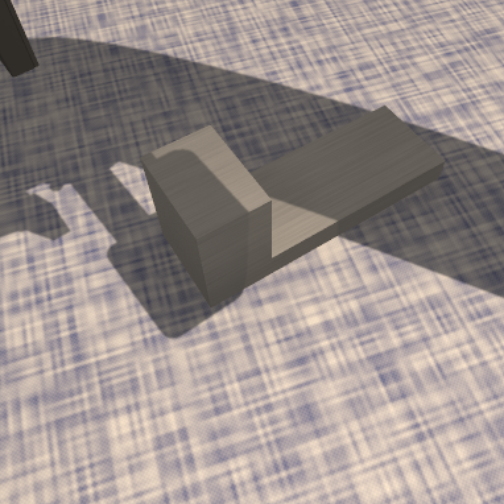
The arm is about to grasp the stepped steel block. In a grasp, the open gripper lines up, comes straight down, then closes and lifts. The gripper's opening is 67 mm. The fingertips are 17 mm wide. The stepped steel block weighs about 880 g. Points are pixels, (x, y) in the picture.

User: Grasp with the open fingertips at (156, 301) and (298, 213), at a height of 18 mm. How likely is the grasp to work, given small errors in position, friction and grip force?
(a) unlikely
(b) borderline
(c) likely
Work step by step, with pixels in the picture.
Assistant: Way in: clear.
The fingers overlap it by 33 mm from their tips.
Width at the pads: 29 mm
Once gripped, the pads press on it head-on.
Weight: about 880 g
Center of mass: (268, 202), 32 mm horizontally from the middle of where it's gripped
The pads can hold that.
Answer: c
